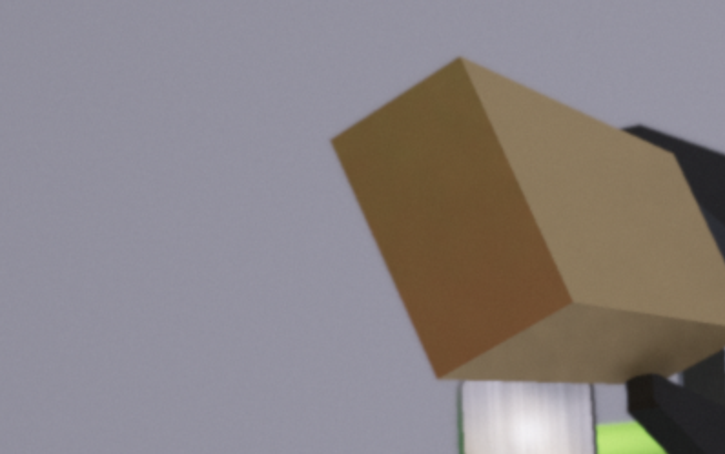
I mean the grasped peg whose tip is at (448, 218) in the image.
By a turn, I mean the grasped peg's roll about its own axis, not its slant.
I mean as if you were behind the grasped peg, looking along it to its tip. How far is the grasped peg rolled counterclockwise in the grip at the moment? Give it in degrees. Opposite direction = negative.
-18
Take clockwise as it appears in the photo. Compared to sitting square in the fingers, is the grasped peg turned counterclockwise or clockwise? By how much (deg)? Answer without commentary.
counterclockwise, 18°
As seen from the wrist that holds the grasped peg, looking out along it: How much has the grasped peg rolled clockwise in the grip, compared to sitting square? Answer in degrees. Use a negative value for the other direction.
18
